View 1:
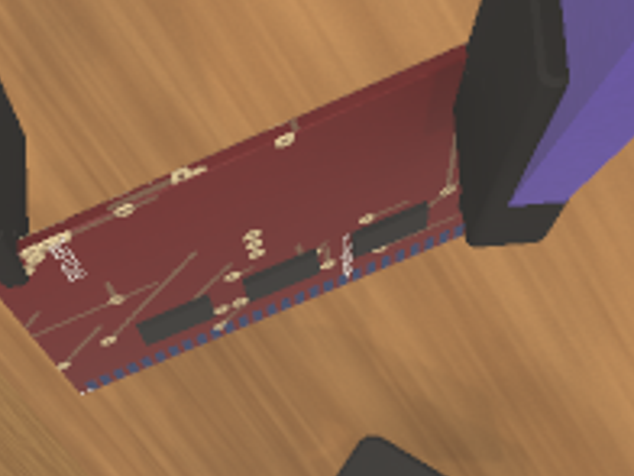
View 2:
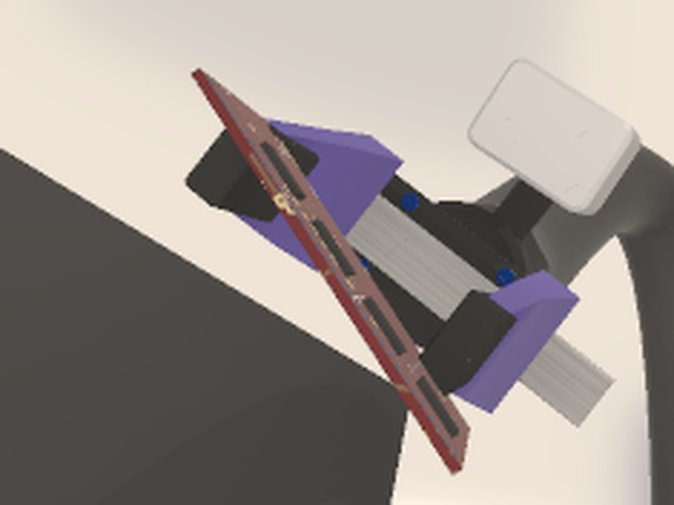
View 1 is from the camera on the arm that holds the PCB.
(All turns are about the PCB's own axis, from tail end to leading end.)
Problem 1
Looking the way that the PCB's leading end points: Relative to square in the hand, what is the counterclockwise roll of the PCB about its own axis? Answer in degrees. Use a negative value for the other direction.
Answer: 18

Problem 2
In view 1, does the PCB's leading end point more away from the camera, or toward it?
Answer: Away

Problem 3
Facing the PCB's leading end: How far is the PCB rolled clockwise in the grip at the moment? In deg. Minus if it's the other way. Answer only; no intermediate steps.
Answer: 18
